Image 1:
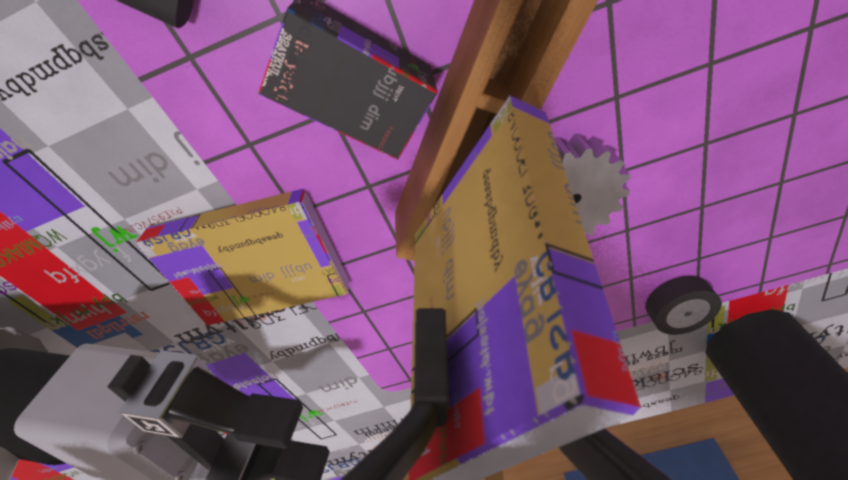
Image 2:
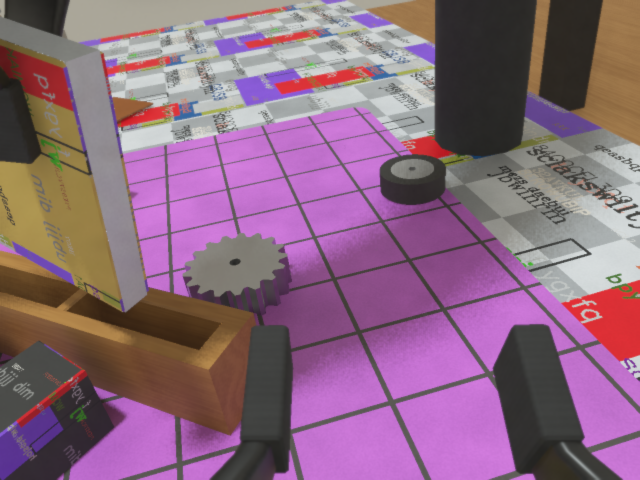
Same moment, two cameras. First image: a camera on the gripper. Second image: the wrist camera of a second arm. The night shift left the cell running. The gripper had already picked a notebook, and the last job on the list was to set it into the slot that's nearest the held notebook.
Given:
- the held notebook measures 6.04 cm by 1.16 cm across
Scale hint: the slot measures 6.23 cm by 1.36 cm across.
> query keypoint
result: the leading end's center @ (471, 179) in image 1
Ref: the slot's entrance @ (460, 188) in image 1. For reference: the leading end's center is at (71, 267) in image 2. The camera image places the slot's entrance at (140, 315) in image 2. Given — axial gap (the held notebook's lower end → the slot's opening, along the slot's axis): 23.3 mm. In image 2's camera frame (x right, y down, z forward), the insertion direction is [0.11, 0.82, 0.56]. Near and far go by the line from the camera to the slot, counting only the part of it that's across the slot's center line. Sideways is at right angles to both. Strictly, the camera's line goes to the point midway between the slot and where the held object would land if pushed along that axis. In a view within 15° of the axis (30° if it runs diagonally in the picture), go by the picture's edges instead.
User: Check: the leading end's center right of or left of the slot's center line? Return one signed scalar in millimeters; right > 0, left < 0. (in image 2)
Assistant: -14.6
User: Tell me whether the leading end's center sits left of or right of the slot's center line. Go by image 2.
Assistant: left
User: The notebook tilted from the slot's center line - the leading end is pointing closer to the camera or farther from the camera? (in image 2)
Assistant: farther
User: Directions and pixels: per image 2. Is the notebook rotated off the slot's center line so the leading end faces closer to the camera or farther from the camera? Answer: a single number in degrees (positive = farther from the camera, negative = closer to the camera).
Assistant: 9.8
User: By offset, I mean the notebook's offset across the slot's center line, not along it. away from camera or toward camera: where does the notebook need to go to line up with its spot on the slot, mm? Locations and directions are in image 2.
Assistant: toward camera, 9.9 mm
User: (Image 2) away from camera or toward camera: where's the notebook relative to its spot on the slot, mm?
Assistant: away from camera, 9.9 mm
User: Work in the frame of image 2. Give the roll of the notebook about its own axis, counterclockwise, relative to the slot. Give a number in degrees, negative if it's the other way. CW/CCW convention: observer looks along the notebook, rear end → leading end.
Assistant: -5.3
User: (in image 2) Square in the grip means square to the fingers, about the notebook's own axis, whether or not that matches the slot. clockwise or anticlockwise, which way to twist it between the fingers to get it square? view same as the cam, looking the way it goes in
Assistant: anticlockwise
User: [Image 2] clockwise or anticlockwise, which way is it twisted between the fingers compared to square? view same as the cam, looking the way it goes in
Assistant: clockwise
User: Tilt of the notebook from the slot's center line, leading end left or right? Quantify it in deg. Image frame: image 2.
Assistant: left, 5.9 degrees
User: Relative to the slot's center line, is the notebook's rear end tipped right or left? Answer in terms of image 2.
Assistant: right
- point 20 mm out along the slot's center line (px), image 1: (468, 218)
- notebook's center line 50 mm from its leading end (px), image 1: (484, 317)
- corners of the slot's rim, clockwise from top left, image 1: (477, 108), (512, 119), (447, 252), (417, 245)
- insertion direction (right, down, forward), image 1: [-0.07, -0.62, 0.78]
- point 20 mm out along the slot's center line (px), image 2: (123, 272)
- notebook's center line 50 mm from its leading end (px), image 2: (31, 138)
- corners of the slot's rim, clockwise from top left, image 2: (65, 309), (91, 287), (221, 321), (198, 348)
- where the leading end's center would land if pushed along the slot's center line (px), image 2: (94, 317)
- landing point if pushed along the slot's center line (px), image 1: (461, 146)
